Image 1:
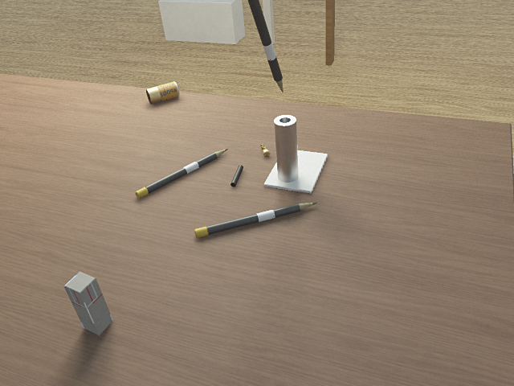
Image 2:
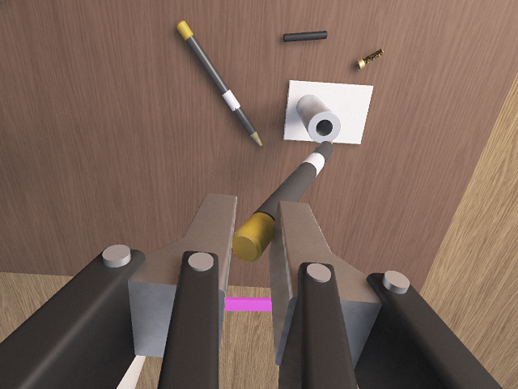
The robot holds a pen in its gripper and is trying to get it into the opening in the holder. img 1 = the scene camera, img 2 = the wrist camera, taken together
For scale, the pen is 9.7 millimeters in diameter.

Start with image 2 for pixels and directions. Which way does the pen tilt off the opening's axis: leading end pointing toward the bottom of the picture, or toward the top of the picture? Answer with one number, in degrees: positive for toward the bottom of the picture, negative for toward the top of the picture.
5
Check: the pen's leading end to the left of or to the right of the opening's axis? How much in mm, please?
Left, 1.9 mm
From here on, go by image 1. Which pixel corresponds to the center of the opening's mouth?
[285, 120]
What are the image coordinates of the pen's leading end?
[282, 92]
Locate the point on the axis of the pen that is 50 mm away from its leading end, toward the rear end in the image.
[272, 59]
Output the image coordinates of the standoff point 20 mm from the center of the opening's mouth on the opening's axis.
[284, 104]
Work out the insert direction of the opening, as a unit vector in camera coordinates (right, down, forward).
[0.08, 0.79, 0.60]
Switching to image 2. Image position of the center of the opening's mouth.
[324, 127]
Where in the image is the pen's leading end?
[332, 141]
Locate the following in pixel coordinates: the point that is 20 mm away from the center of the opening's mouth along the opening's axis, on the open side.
[329, 135]
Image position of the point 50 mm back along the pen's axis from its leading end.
[316, 160]
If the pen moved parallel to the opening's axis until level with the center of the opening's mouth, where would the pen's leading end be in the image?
[321, 127]
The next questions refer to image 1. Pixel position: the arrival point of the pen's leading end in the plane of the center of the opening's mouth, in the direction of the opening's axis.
[284, 121]
